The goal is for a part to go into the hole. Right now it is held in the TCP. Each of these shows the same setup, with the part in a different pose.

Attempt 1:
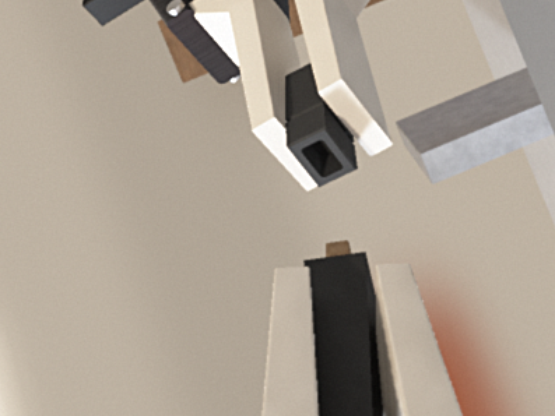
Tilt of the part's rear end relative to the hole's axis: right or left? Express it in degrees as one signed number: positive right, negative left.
-1

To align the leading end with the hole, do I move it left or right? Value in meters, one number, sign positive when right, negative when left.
-0.0019

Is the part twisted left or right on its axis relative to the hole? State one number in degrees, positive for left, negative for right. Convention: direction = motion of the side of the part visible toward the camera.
-20

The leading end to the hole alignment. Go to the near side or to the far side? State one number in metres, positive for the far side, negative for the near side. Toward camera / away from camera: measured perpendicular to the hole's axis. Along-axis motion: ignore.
-0.0029
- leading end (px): x=340, y=256

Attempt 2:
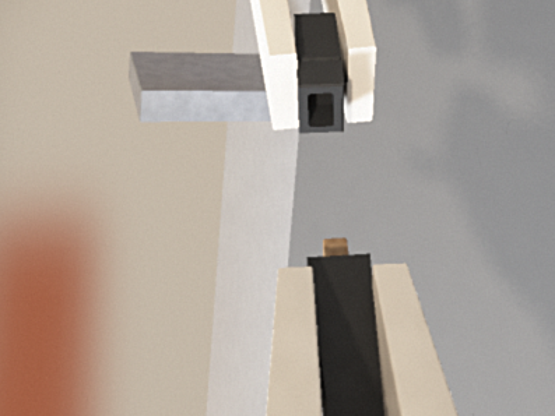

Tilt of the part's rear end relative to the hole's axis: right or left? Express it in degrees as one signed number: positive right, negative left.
1

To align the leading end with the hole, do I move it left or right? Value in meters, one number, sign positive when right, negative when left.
-0.0003

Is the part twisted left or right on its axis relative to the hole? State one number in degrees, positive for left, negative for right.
0

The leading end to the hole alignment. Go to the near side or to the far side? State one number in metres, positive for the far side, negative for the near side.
-0.0084
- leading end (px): x=334, y=252

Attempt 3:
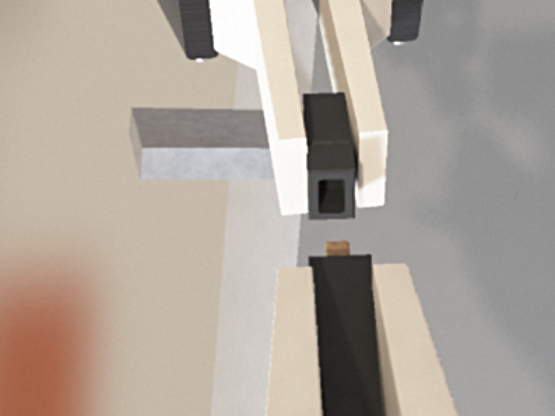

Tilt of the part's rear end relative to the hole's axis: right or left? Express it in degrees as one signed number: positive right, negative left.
0

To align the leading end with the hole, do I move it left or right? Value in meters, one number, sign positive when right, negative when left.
0.0000

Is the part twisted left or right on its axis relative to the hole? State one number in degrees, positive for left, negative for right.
0

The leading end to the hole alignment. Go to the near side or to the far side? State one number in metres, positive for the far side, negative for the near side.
0.0000
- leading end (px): x=337, y=256

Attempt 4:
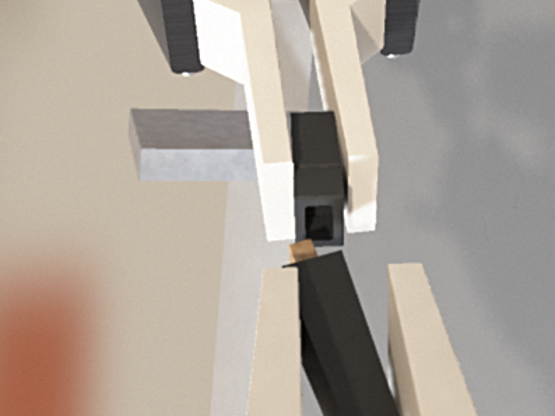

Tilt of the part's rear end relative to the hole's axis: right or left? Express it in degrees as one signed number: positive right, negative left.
16

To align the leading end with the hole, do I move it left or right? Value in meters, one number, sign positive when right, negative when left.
0.0035

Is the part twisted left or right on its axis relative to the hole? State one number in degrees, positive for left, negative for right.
0

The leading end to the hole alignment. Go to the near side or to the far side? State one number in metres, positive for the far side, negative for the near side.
-0.0004
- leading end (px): x=300, y=255

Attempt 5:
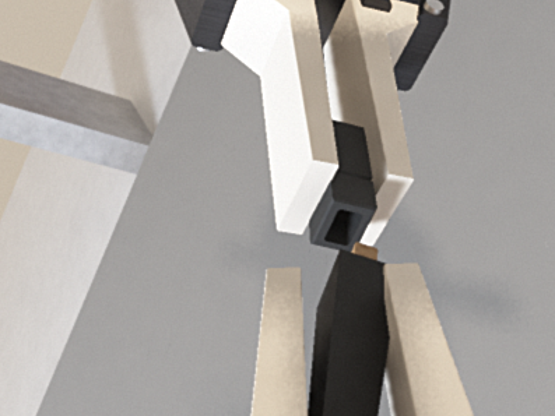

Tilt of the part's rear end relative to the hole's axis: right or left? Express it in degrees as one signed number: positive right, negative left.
-11

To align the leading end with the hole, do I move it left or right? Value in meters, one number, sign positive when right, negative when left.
-0.0024

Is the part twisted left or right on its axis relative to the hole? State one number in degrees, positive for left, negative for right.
5

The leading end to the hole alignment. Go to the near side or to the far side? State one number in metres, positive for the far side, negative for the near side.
0.0046
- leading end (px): x=361, y=259

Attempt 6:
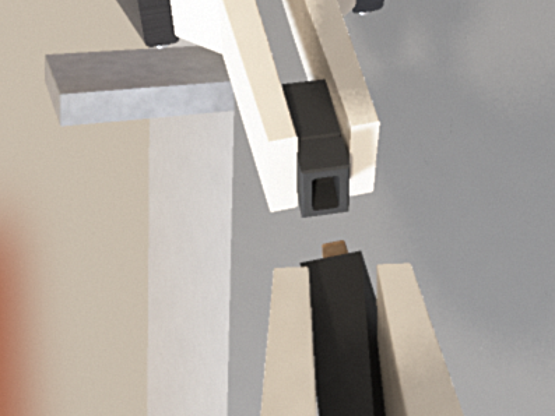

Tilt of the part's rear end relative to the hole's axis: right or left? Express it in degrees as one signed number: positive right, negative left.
-6

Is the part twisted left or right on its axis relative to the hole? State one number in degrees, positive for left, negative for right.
13

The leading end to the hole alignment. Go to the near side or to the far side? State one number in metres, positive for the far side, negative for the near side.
-0.0032
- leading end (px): x=337, y=256

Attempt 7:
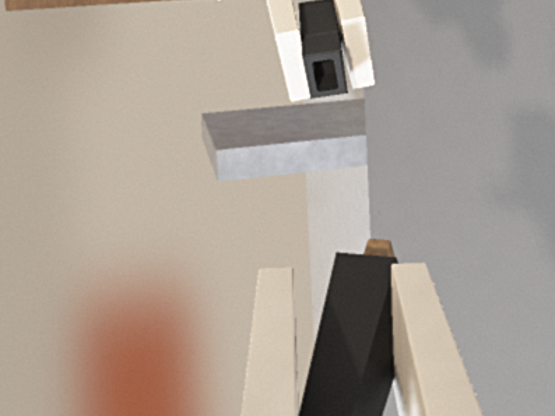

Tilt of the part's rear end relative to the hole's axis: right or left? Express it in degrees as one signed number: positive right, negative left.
-20

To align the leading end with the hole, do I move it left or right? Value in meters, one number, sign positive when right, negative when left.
-0.0066

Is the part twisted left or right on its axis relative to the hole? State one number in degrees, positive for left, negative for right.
5

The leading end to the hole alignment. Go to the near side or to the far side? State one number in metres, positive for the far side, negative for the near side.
0.0002
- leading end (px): x=383, y=254

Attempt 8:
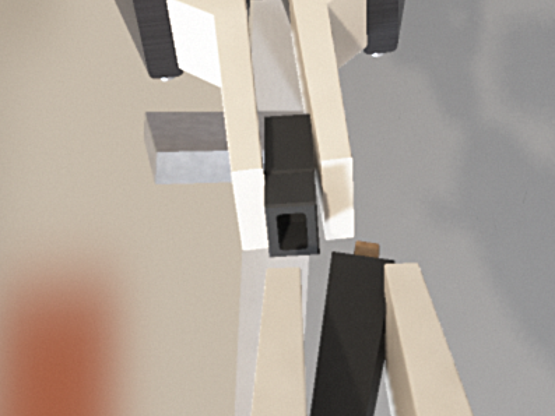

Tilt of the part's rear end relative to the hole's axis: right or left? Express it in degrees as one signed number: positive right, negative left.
-13

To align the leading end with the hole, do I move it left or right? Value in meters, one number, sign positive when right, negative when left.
-0.0120

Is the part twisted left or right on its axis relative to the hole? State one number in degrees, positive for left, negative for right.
-2

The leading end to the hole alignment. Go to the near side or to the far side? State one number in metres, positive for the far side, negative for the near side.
-0.0053
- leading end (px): x=367, y=257
